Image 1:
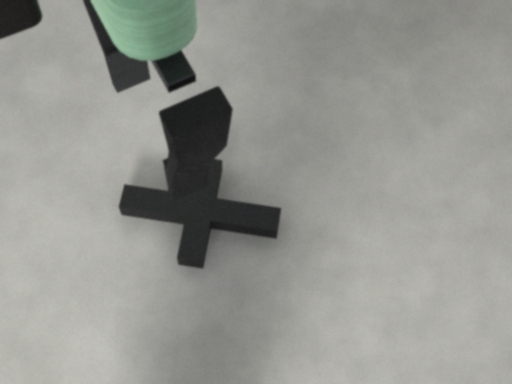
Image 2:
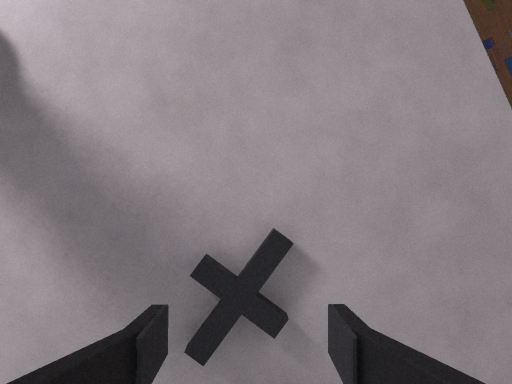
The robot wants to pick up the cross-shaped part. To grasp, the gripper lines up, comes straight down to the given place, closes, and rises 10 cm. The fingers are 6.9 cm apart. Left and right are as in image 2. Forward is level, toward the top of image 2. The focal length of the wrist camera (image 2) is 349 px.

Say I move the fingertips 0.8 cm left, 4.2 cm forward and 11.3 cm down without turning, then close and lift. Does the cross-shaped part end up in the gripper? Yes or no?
No

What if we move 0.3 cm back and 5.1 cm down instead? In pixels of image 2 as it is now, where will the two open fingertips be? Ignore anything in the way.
[189, 301] and [308, 300]

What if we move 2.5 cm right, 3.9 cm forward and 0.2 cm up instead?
[226, 238] and [386, 238]

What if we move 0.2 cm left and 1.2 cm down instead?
[171, 319] and [318, 318]
